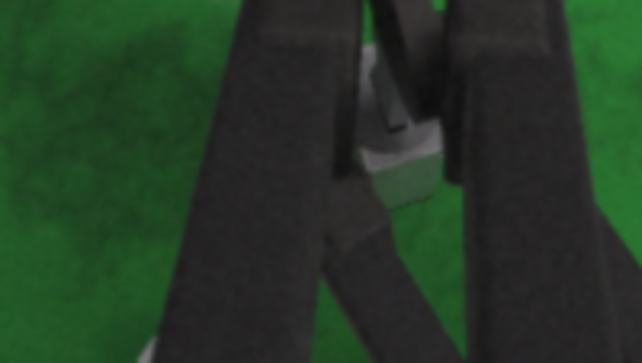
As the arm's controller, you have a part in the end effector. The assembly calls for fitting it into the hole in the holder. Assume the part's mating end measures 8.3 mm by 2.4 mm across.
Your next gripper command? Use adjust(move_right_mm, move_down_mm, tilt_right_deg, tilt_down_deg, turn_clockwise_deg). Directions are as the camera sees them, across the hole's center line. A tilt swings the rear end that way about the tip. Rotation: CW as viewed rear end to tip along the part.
adjust(-0.1, -0.1, 0, 0, 0)
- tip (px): [389, 100]
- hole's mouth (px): [388, 100]
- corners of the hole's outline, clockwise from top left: [368, 72], [388, 66], [408, 128], [388, 134]
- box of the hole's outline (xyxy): [368, 66, 408, 134]
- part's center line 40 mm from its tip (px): [393, 9]
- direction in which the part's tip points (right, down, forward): [-0.05, 0.37, 0.93]
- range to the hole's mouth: 18.2 cm
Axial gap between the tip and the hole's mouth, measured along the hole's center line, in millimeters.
Hard to tell when looking along the axis: about 0 to 7 mm. A look from the side would help.
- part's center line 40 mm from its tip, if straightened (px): [393, 7]
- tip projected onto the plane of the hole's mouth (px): [389, 100]
